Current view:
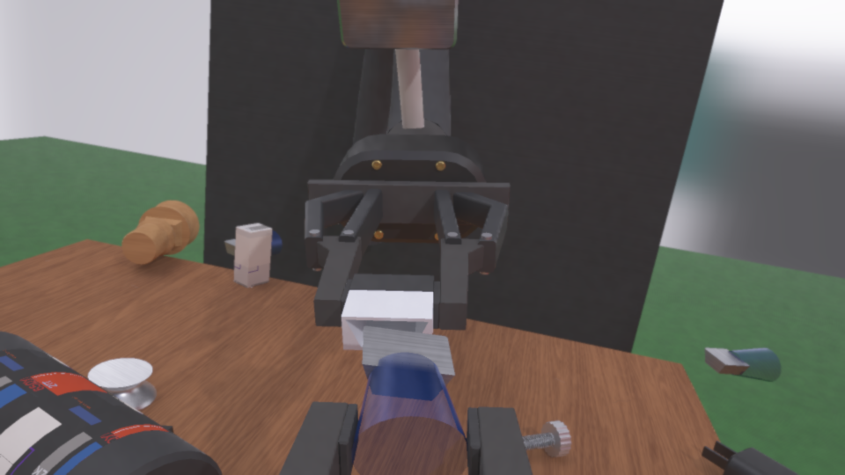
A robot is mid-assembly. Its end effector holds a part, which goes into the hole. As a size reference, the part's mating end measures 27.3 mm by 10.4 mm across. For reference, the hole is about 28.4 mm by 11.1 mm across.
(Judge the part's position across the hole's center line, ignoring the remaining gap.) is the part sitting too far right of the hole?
yes
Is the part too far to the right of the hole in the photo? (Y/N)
Y
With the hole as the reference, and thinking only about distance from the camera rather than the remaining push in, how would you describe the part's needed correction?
Further from the camera
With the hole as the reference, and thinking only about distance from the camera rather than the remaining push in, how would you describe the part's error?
Closer to the camera than the target
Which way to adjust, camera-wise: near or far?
Far.
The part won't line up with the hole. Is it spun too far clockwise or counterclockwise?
It's spun 11° too far clockwise.
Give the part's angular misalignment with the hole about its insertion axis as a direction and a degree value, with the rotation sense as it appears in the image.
clockwise 11 deg
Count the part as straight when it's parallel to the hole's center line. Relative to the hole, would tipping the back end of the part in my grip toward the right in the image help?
No
